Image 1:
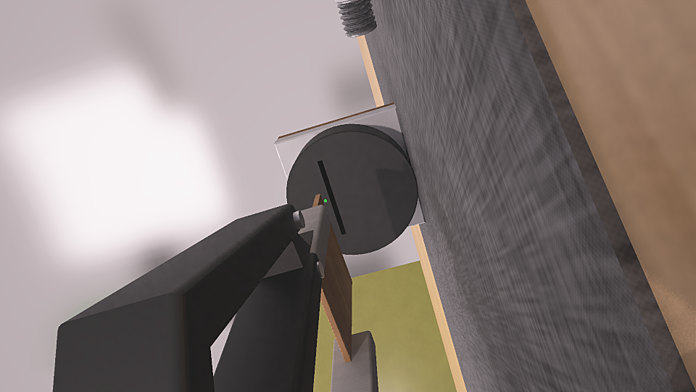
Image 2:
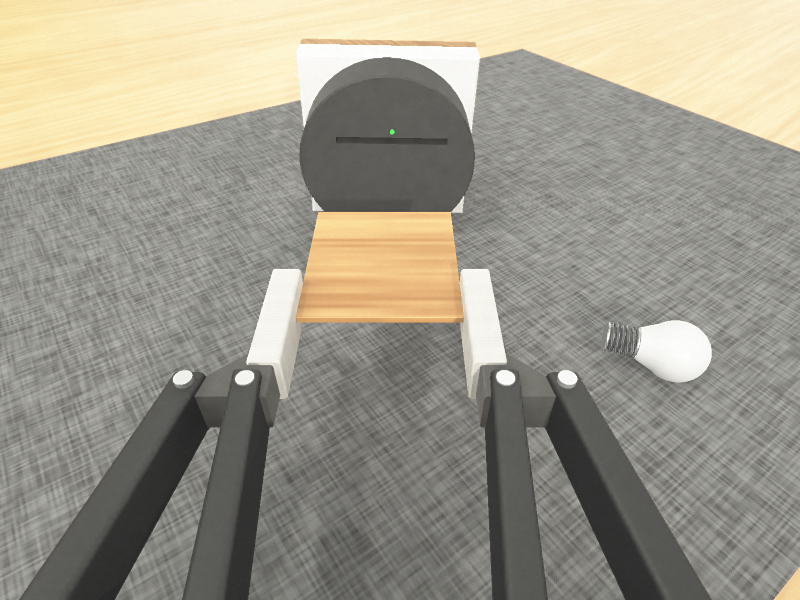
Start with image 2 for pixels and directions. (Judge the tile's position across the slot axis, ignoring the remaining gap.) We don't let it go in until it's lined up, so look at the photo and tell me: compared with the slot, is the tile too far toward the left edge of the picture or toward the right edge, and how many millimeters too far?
Toward the left edge, 2.4 mm
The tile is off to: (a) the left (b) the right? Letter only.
a
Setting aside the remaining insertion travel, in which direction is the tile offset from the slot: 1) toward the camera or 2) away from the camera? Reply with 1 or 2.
2
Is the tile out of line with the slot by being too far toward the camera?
No
